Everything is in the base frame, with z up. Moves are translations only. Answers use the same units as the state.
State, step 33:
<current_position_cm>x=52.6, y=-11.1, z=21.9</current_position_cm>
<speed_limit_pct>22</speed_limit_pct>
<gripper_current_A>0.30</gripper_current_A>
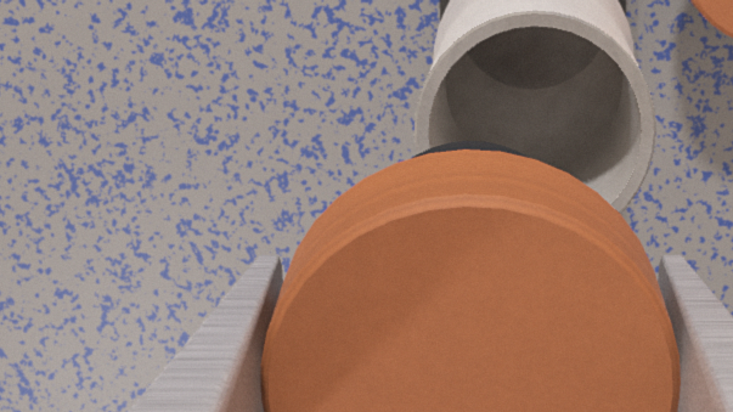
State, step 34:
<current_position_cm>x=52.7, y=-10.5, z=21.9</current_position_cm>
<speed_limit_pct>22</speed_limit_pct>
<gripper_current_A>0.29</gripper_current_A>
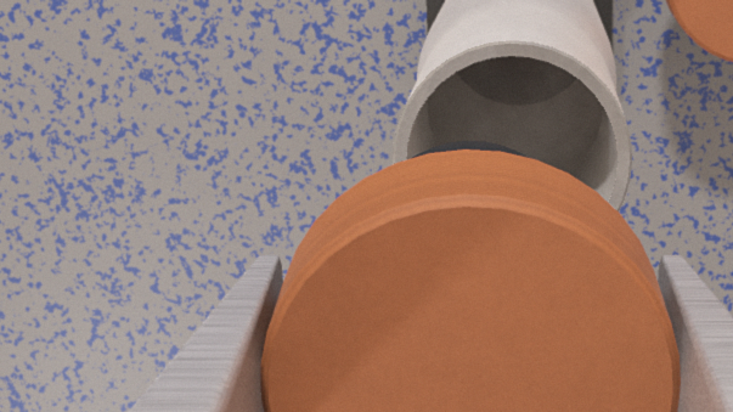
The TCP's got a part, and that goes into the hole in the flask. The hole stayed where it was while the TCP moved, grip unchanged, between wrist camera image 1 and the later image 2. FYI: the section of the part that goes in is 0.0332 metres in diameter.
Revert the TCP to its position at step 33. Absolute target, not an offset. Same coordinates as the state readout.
x=52.6, y=-11.1, z=21.9
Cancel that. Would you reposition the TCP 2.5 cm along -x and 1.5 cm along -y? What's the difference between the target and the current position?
x=-2.5, y=-1.5, z=0.0
